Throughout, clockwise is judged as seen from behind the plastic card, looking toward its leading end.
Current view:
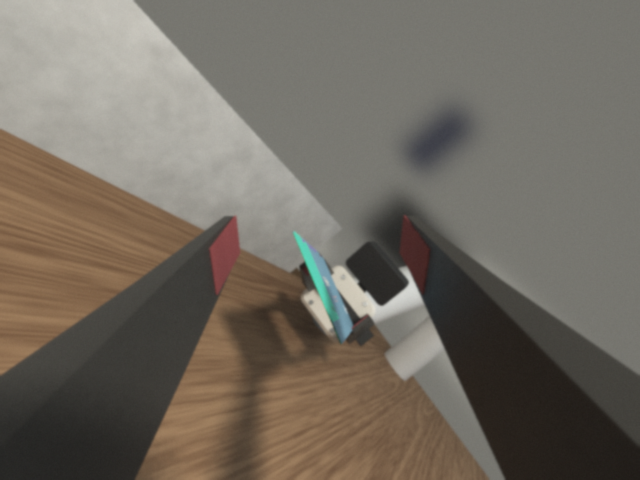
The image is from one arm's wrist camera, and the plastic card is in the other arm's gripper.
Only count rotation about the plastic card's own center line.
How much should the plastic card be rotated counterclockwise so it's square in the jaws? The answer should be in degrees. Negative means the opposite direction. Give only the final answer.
-14.5
